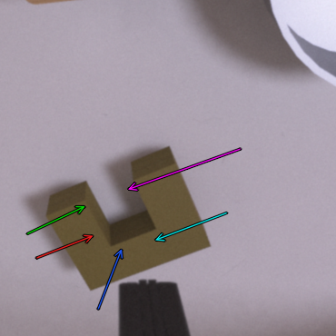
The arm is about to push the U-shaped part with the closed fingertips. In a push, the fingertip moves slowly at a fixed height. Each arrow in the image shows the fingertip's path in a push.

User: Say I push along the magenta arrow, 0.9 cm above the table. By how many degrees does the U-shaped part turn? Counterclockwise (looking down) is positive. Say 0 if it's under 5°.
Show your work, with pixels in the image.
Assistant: The push goes from [240, 149] to [129, 188].
In the image, it goes mostly left.
The center of mass is at [131, 224]. Projected to the push's height, it's at [130, 220].
The push's line passes above the center of mass.
Pushing left, above the center of mass, turns it counterclockwise.
Answer: 24
